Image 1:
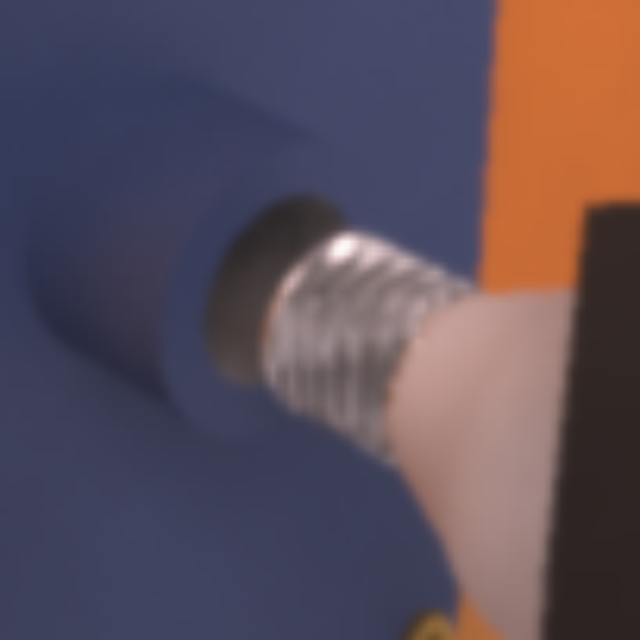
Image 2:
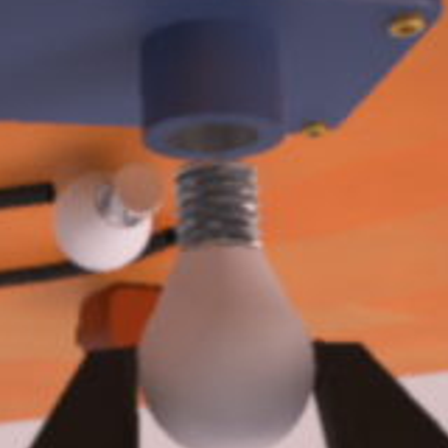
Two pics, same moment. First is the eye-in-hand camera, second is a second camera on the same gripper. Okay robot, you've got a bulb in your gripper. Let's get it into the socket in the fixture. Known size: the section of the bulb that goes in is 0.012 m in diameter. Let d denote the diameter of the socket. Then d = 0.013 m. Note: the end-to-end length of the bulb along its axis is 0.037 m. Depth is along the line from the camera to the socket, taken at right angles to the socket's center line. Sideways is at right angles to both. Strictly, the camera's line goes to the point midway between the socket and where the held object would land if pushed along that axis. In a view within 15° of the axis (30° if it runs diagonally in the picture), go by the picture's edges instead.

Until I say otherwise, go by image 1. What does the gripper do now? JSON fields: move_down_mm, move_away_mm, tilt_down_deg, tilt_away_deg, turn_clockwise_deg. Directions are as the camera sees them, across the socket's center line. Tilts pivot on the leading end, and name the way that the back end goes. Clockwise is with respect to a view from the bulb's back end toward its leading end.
{"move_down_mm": -0.2, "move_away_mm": 0.2, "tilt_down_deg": 0, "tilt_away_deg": 0, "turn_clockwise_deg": 0}

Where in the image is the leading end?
[327, 319]

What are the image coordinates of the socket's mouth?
[280, 289]

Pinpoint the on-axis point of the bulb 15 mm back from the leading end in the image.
[496, 408]

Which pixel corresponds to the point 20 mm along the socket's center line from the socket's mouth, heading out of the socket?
[500, 409]

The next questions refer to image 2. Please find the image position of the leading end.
[214, 171]

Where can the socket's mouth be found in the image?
[213, 138]

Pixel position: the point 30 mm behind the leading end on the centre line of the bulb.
[227, 398]

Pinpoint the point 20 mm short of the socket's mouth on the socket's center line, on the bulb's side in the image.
[219, 281]

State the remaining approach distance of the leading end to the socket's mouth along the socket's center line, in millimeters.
5 mm

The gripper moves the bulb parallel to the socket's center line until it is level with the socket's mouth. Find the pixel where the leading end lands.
[213, 137]

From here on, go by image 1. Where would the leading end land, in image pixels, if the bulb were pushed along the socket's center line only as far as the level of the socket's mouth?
[277, 291]
